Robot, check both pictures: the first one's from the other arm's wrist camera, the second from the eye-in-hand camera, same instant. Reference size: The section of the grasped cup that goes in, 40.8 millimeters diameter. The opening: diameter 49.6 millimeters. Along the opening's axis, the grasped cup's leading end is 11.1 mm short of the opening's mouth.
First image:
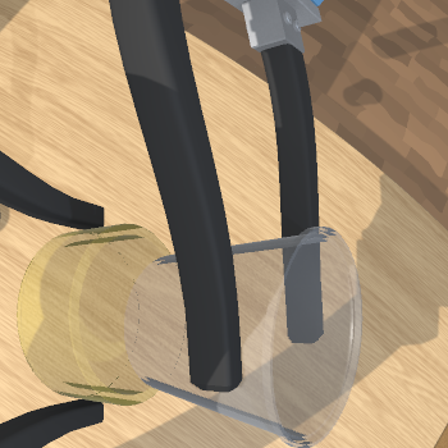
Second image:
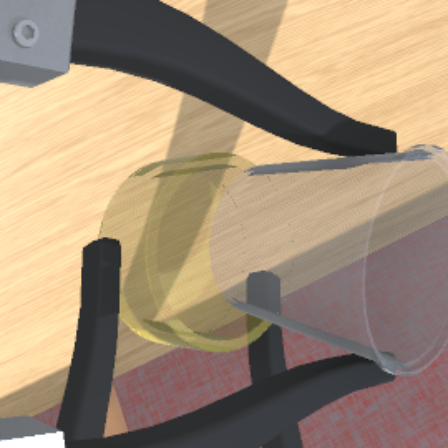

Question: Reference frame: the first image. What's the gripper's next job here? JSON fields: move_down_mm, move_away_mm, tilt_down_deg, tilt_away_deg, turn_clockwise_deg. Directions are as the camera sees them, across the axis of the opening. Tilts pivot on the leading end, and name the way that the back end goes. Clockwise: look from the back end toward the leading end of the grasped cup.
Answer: {"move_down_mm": -2.4, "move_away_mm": -4.0, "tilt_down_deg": -4, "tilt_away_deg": 6, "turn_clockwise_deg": 0}
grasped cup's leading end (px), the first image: (172, 322)
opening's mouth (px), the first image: (136, 314)
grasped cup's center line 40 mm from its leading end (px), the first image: (289, 335)
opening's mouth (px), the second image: (227, 252)
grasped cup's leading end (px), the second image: (263, 239)
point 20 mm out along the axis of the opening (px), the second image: (279, 252)
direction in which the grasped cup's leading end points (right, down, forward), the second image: [-0.81, -0.09, 0.58]
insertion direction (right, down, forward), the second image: [-0.79, 0.02, 0.62]
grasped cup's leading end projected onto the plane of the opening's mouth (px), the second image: (235, 239)
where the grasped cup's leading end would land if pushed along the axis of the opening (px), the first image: (144, 322)
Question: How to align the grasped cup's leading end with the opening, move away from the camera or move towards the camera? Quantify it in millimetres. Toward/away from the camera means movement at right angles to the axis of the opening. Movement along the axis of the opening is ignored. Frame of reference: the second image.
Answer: towards, 3.1 mm
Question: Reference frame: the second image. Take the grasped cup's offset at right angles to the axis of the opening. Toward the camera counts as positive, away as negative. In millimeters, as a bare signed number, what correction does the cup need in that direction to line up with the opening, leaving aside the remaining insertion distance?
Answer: 3.1
